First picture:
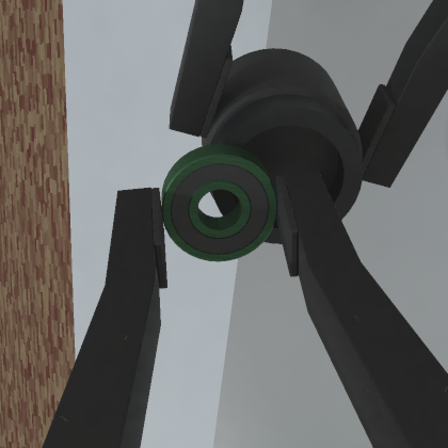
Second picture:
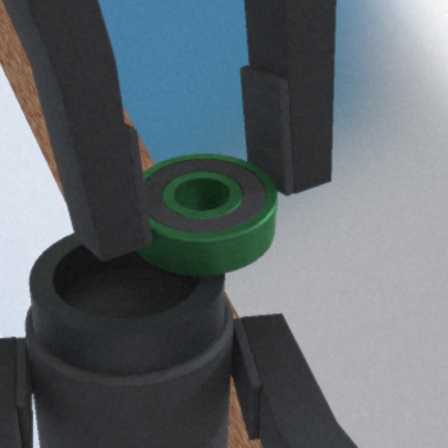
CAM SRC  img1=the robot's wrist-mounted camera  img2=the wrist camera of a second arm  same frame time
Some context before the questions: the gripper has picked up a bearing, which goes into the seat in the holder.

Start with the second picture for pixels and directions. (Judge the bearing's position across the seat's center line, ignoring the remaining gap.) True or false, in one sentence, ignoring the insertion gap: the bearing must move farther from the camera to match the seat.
False, it must not move farther from the camera.
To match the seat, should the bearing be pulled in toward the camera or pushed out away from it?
Pulled in
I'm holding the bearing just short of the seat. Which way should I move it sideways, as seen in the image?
Left.
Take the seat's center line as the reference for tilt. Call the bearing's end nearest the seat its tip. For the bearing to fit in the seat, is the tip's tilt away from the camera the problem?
Yes
